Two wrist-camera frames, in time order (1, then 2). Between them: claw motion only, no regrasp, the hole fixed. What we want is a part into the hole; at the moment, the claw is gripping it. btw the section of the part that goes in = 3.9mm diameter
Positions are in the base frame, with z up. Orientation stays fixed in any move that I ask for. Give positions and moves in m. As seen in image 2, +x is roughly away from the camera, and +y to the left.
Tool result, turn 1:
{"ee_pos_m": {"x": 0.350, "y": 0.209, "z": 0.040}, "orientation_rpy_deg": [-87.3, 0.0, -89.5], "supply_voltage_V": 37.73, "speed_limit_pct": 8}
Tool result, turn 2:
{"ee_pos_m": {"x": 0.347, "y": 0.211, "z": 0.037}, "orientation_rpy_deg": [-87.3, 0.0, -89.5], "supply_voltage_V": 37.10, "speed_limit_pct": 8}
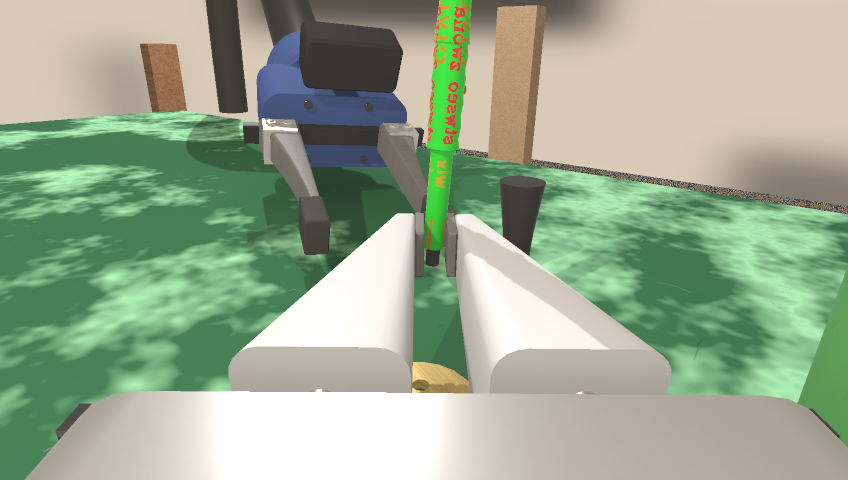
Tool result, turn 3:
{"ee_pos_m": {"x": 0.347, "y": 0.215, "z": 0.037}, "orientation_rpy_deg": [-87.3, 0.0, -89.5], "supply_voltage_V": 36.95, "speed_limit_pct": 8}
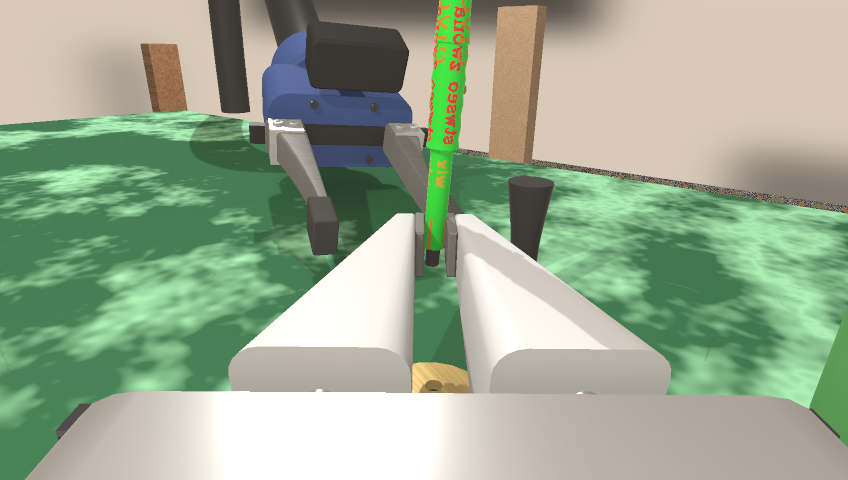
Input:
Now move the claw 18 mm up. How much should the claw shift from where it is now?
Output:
{"x": 0.000, "y": 0.000, "z": 0.018}
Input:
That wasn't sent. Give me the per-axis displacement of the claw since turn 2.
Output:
{"x": 0.000, "y": 0.004, "z": 0.000}
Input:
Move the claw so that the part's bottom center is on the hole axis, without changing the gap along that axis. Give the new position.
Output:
{"x": 0.323, "y": 0.214, "z": 0.037}
